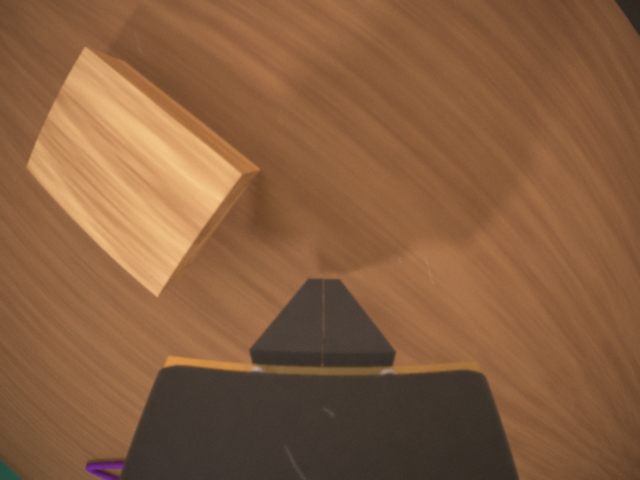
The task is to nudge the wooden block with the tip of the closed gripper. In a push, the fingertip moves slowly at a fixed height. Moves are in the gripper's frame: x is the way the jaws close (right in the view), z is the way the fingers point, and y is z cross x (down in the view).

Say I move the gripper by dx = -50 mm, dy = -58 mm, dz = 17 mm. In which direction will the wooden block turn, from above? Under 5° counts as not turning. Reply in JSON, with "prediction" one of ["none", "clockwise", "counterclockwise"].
{"prediction": "counterclockwise"}
